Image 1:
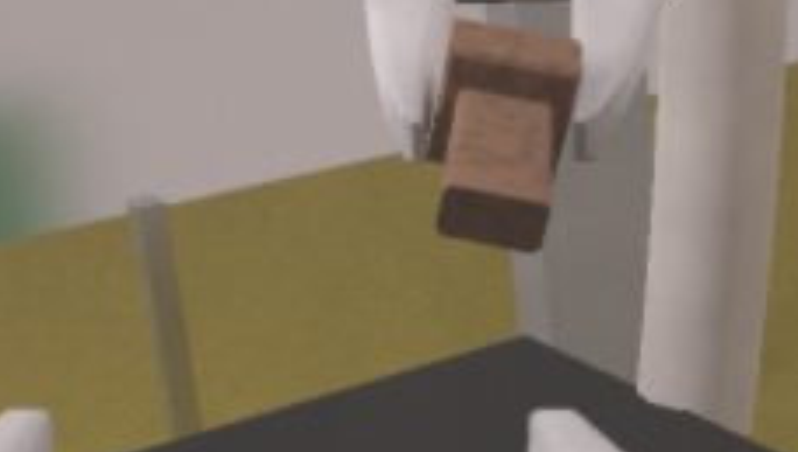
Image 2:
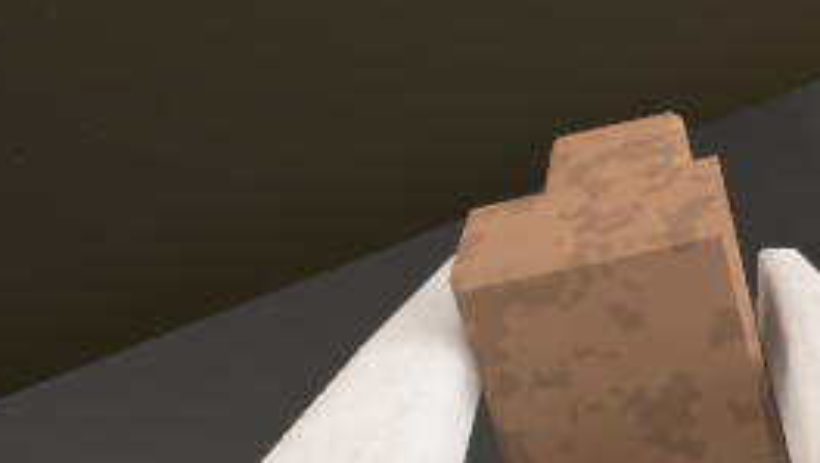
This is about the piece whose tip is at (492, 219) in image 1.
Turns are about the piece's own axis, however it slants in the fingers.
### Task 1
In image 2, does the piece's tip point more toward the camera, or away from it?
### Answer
away
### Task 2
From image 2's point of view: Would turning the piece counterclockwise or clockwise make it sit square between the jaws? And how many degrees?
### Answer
13.3° clockwise
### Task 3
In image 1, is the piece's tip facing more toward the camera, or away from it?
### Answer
toward
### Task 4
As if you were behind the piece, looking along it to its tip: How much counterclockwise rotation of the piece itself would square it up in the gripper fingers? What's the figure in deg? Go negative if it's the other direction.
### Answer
-13.3
